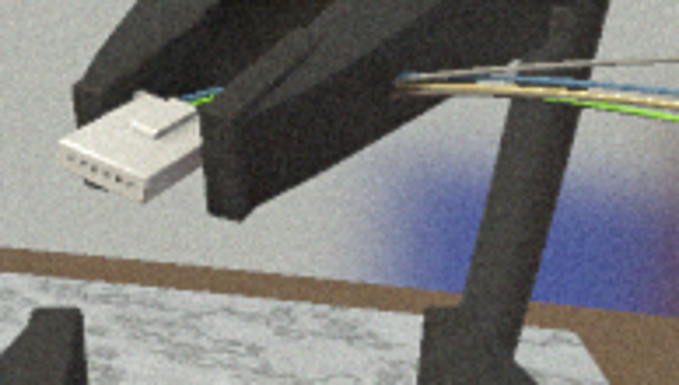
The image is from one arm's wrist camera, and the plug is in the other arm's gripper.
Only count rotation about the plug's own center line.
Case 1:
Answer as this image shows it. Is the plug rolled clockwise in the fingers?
yes
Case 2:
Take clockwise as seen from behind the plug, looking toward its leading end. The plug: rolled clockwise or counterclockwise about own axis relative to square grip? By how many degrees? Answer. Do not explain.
11.7° counterclockwise
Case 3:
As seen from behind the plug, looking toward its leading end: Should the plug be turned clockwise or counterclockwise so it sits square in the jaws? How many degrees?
11.7° clockwise
